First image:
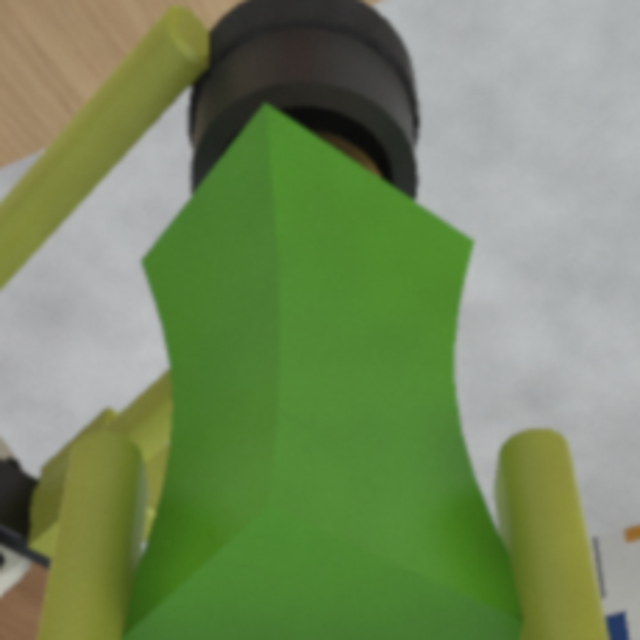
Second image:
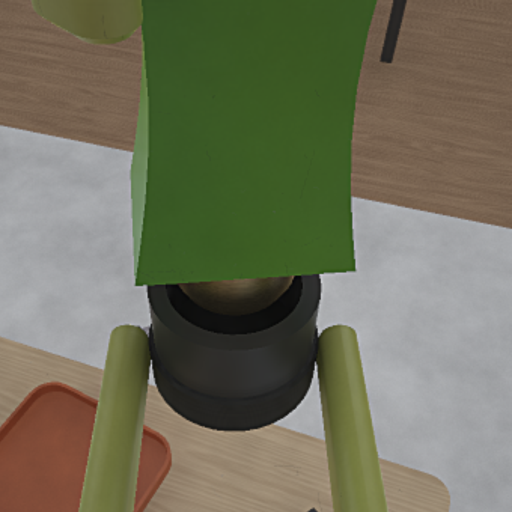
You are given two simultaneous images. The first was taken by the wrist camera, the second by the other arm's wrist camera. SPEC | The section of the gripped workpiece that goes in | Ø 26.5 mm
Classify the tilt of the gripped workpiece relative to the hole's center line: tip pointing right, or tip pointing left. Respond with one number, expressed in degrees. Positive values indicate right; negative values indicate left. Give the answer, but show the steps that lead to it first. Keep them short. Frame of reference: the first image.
Tip at (304, 190)
50 mm back along its center line: (313, 402)
If it were straight, that would be at (306, 399)
The difference has a component of 7.4 px right
At about 7.15 px/mm, that's 7.4 / 7.15 = 1.0 mm
Its back end leans asin(1.0 / 50) = 1° that way, so its tip points left
Answer: -1
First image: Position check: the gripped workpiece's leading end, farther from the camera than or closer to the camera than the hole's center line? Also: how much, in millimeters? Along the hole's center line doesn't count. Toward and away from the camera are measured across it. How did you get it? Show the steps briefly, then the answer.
The first image: tip at (304, 190), hole at (304, 187)
The second image: tip at (233, 276), hole at (234, 282)
Let g be the gap along the axis, d the offset away from the first image's camera, and s the offset to the right in the first image
s ≈ 0.0 mm
In the first image it looks 0.5 mm out along the axis: 0.56 g + 0.83 d = 0.5
In the second image it looks 1.2 mm out along the axis: 0.71 g - 0.5 d + 0.5 s = 1.2
Solving: g = 1.4 mm, d = -0.4 mm
Answer: Closer, 0.4 mm
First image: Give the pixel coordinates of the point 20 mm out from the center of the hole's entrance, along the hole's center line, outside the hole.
(305, 260)
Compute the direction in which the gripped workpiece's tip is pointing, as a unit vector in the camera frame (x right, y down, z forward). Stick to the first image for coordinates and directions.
[-0.04, -0.77, 0.64]
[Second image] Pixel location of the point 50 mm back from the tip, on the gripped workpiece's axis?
(242, 44)
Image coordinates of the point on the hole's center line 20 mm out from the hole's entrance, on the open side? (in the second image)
(235, 209)
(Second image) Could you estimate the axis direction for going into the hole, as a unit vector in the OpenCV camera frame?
[-0.01, 0.61, 0.80]
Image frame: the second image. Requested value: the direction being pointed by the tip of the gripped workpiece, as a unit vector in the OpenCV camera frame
[-0.03, 0.61, 0.79]
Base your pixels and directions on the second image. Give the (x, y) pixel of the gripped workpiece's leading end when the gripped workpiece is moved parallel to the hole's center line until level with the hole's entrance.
(233, 281)
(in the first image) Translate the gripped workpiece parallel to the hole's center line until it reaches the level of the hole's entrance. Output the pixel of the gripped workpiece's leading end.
(304, 185)
